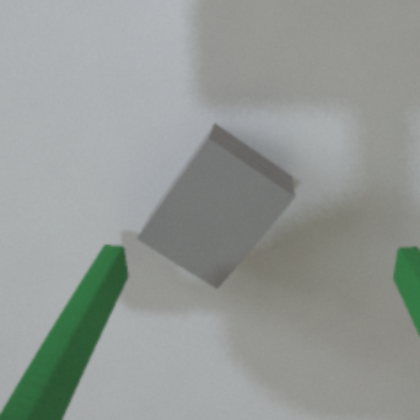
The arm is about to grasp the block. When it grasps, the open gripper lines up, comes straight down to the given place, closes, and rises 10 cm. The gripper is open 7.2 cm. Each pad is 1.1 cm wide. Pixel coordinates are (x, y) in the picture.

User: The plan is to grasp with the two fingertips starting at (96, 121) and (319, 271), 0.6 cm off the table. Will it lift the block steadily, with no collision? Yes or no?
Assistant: Yes
